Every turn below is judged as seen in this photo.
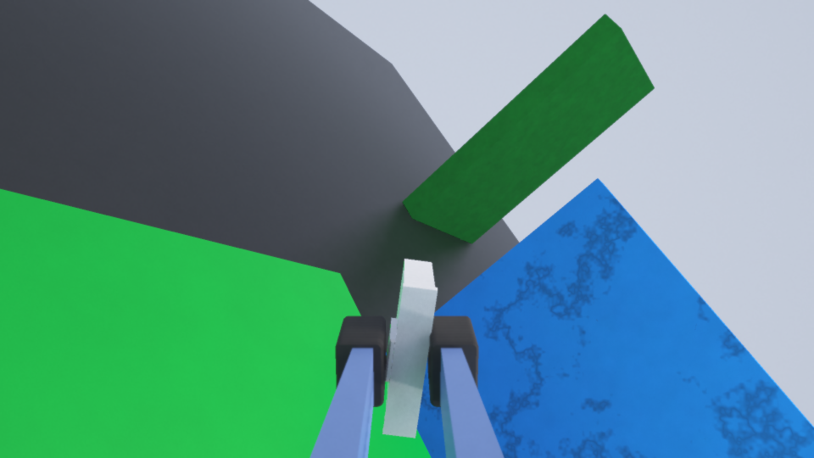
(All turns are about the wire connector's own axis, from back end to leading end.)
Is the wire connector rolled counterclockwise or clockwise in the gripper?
clockwise
